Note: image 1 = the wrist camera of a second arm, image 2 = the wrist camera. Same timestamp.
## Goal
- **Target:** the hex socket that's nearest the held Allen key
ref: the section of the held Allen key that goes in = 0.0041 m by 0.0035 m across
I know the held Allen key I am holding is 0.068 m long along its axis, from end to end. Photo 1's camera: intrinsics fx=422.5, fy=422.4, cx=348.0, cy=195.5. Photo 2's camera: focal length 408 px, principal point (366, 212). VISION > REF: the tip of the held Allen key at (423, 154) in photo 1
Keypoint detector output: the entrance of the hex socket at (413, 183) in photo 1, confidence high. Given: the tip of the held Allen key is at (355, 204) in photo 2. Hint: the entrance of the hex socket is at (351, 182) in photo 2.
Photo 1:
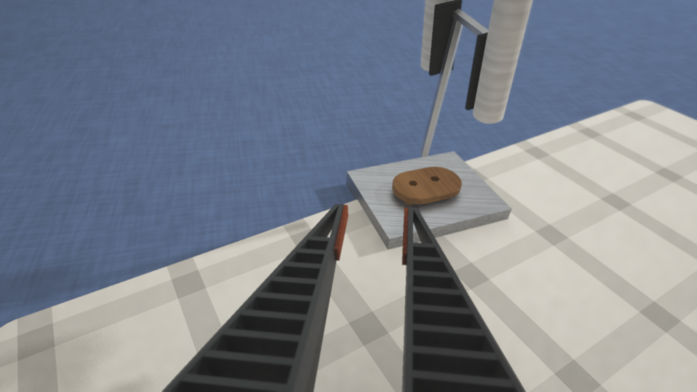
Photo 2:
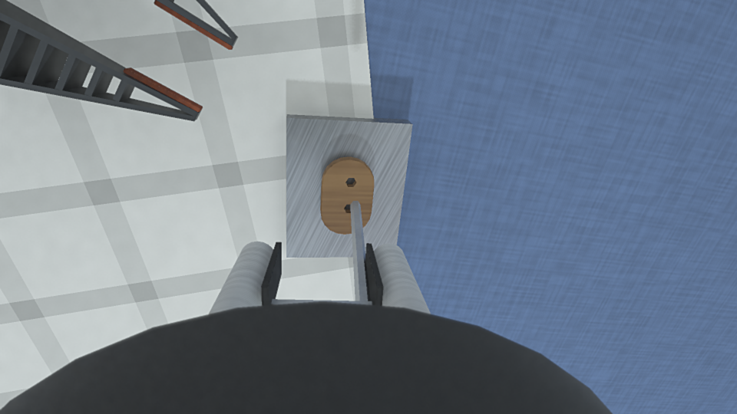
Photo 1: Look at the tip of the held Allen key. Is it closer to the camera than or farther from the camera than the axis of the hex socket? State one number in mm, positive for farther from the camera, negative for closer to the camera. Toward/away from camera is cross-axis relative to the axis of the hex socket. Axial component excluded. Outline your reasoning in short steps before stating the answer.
Photo 1: leading end at (423, 154), hex socket at (413, 183)
Photo 2: leading end at (355, 204), hex socket at (351, 182)
Let g be the gap along the axis, d the offset away from photo 1's camera, and s the offset to the right in photo 1
s ≈ 2.6 mm
In photo 1 it looks 14.3 mm out along the axis: 0.8 g + 0.6 d = 14.3
In photo 2 it looks -1.1 mm across the axis (right is positive): 0.58 d - 0.82 s = -1.1
Solving: g = 16.5 mm, d = 1.8 mm
Answer: 1.8
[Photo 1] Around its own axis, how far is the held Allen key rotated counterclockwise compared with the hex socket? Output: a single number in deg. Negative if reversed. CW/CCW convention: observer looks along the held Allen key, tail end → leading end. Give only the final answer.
1
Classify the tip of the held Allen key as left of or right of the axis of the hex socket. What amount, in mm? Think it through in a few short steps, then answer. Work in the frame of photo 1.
Leading end at (423, 154), hex socket at (413, 183)
Gap along the axis ≈ 16.5 mm
Pushed straight in, it lands at (418, 182)
Its miss has a component of 5.2 px right
Scale that way ≈ 2.01 px/mm
Offset = 5.2 / 2.01 = 2.6 mm
Answer: right, 2.6 mm
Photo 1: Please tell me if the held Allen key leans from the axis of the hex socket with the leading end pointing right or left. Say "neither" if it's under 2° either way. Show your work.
Leading end at (423, 154)
50 mm back along its center line: (449, 56)
If it were straight, that would be at (443, 51)
The difference has a component of 6.4 px right
At about 2.53 px/mm, that's 6.4 / 2.53 = 2.5 mm
Its tail end leans asin(2.5 / 50) = 3° that way, so its leading end points left
Answer: left
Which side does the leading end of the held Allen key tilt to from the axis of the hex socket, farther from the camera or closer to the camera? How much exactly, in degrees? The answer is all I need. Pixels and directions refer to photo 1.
farther, 5°
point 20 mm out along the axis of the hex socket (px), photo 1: (419, 149)
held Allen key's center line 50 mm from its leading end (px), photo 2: (360, 273)
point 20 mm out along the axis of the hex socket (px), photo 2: (357, 201)
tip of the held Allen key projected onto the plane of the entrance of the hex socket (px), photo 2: (350, 189)
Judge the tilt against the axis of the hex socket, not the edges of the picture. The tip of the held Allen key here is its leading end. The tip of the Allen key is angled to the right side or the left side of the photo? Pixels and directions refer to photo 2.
It is angled to the right side.
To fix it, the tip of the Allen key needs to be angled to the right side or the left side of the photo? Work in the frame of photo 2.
It needs to be angled to the left side.
